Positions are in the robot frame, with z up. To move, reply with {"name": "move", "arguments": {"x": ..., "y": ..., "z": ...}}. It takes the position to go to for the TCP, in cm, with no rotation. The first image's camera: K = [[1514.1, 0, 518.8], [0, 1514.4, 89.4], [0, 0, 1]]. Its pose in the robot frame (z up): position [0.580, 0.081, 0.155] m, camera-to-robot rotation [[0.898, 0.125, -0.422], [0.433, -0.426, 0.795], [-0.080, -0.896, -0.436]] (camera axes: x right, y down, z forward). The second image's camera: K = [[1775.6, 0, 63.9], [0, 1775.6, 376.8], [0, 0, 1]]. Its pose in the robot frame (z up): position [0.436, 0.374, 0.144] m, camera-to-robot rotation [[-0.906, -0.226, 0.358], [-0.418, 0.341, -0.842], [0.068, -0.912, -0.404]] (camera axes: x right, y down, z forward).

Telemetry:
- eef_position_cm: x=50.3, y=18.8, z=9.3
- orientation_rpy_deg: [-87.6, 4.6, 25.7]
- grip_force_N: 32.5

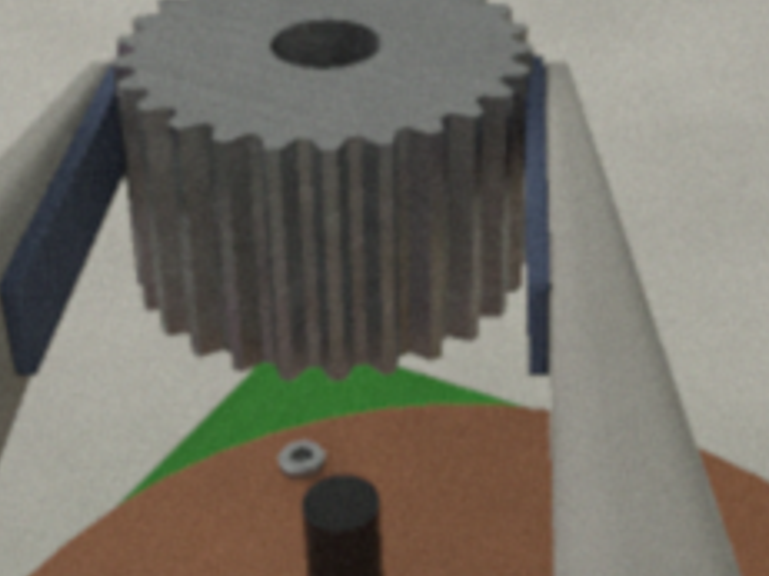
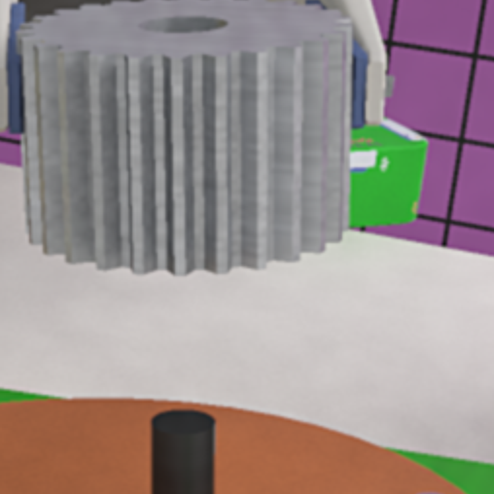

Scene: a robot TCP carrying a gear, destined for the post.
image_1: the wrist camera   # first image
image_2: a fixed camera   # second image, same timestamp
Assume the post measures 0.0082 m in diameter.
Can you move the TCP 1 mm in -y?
{"name": "move", "arguments": {"x": 50.3, "y": 18.7, "z": 9.3}}

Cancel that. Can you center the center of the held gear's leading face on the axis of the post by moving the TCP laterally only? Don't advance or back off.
{"name": "move", "arguments": {"x": 50.5, "y": 18.3, "z": 9.3}}

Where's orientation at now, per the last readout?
[-87.6, 4.6, 25.7]
